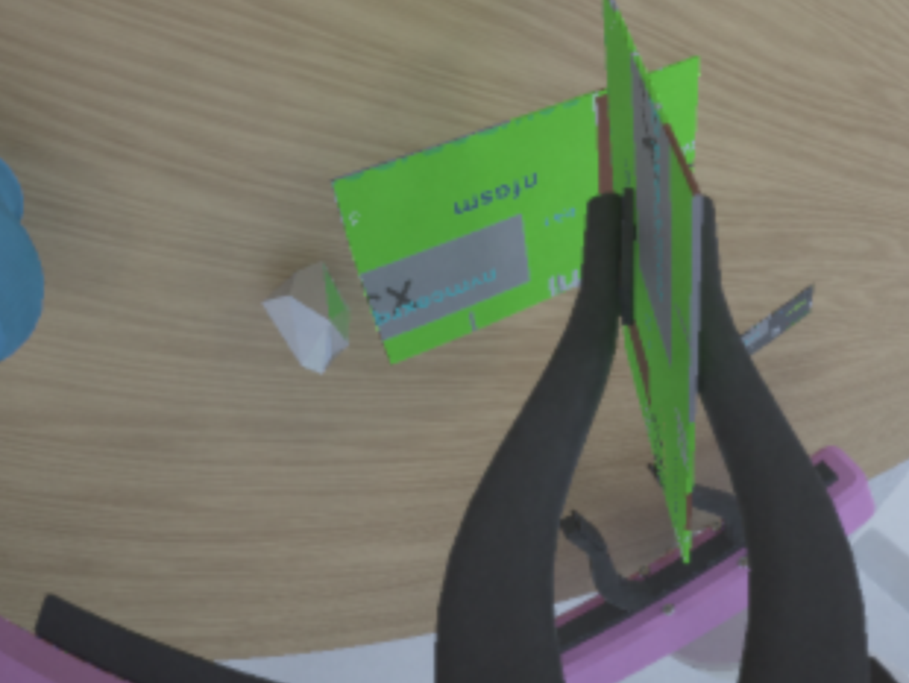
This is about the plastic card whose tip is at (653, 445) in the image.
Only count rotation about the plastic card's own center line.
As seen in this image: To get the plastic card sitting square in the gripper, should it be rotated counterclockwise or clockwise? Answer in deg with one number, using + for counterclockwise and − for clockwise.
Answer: -12
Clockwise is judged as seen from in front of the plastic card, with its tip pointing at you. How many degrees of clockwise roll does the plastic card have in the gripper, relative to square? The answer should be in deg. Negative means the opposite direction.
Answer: +12
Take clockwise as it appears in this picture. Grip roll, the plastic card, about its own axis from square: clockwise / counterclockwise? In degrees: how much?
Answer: 12° counterclockwise
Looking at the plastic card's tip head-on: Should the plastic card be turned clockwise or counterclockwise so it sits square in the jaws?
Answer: counterclockwise
